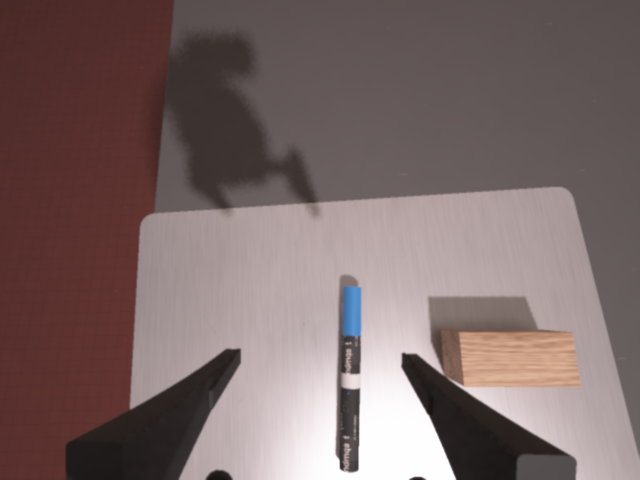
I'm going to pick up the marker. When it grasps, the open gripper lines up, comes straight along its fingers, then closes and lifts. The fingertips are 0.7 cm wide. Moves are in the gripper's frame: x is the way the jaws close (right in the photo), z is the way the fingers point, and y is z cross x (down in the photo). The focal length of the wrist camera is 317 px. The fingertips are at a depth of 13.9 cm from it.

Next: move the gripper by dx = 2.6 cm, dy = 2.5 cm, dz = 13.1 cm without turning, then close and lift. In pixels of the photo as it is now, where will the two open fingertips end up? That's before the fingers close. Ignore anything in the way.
(311, 322) and (393, 324)

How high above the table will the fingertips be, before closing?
0.8 cm

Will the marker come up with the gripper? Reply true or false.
true
